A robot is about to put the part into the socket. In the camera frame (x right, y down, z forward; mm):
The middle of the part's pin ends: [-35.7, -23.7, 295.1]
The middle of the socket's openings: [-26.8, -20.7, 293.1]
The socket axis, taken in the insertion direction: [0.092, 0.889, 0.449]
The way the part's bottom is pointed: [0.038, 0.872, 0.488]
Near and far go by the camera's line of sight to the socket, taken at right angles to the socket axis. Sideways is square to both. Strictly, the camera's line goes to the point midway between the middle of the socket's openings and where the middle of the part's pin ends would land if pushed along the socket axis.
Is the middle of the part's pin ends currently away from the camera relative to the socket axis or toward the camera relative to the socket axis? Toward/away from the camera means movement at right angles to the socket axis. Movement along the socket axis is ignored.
Away
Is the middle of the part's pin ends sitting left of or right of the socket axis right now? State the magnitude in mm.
Left, 8.1 mm
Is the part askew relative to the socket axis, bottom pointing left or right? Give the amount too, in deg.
Left, 3 degrees
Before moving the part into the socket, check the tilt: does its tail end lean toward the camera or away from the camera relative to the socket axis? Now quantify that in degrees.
Toward, 3 degrees
